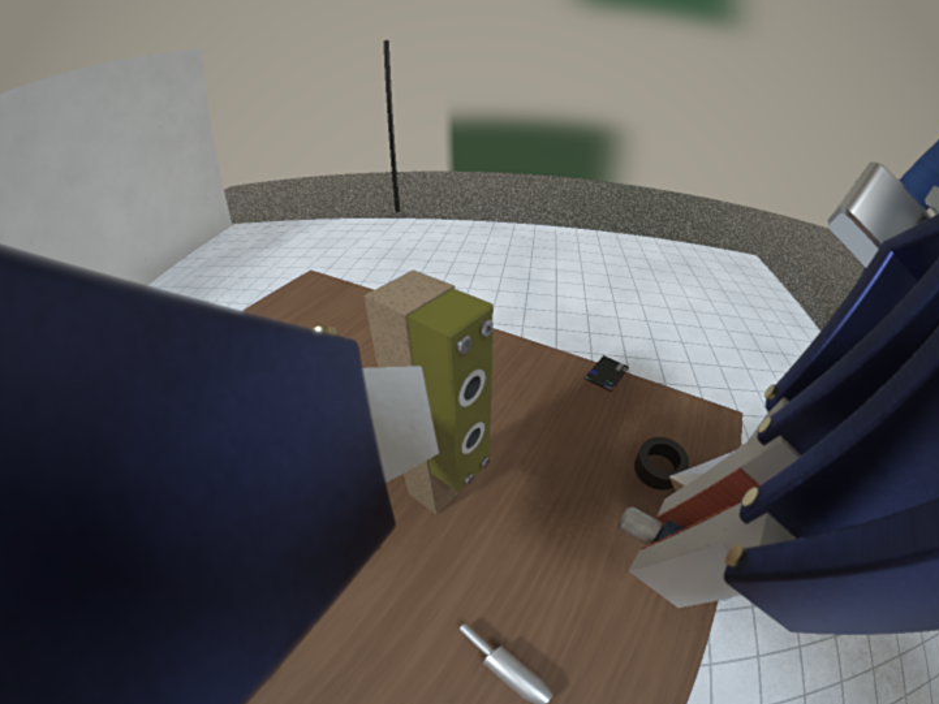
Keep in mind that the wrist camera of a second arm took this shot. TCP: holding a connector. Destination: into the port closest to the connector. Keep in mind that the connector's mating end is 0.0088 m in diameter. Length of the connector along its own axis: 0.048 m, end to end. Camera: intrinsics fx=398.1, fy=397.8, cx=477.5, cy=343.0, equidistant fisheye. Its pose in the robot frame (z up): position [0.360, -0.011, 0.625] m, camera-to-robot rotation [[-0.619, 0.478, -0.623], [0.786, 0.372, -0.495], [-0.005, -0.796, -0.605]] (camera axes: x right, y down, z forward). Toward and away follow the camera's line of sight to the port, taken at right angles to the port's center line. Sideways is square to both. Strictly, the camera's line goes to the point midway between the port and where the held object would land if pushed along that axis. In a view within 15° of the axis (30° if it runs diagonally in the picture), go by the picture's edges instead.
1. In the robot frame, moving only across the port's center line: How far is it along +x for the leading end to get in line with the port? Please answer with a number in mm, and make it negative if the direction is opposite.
0.2
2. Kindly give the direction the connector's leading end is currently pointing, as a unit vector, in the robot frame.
[-0.03, -1.00, 0.00]
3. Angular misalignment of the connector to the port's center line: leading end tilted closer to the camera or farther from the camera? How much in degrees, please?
Farther, 1 degree
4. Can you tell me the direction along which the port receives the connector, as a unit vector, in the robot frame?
[0.00, -1.00, 0.00]
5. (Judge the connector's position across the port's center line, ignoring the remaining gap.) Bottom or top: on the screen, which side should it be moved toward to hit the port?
bottom
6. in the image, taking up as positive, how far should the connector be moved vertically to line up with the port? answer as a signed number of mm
-1.7 mm
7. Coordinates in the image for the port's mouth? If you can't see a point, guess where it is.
(473, 438)
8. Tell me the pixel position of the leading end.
(622, 516)
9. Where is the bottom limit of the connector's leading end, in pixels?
(617, 524)
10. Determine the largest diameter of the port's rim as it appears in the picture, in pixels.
24 px
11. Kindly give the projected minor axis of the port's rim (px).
10 px
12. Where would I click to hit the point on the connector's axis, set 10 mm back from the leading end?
(648, 531)
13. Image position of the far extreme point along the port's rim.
(477, 440)
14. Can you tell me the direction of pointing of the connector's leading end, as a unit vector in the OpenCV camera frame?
[-0.77, -0.39, 0.51]
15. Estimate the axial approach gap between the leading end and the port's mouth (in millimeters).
60.8 mm
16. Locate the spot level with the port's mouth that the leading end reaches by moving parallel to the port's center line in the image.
(473, 433)
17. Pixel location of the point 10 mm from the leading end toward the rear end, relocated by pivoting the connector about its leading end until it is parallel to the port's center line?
(648, 530)
